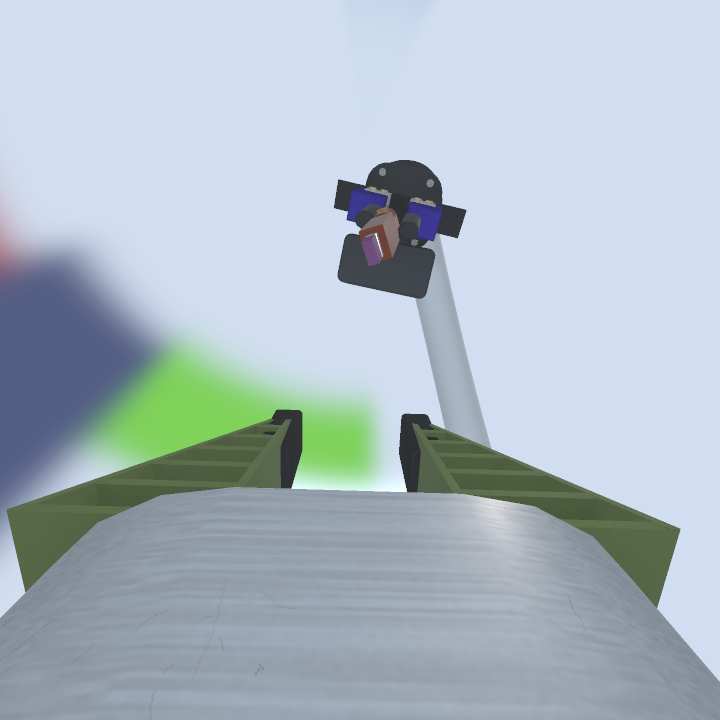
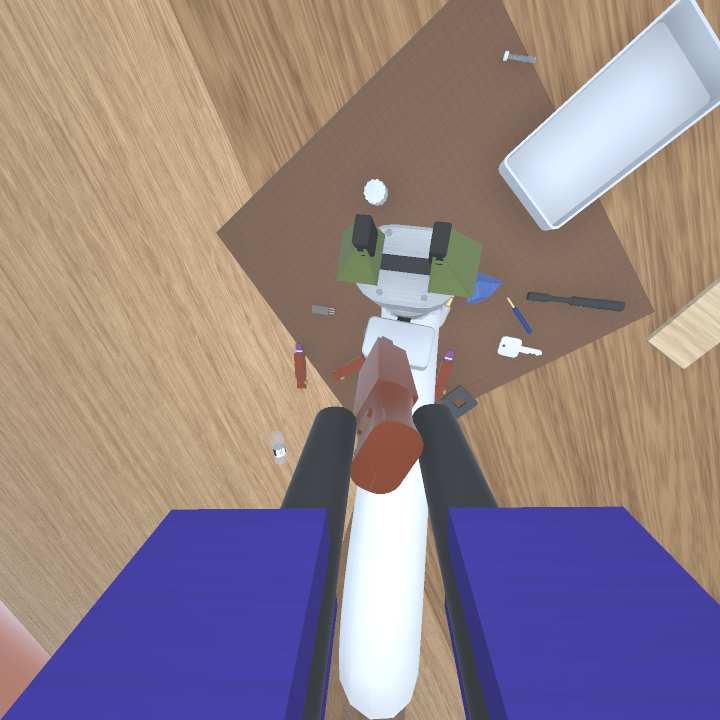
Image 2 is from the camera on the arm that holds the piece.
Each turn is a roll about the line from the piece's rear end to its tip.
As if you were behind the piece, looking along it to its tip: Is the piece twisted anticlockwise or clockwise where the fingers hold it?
Clockwise
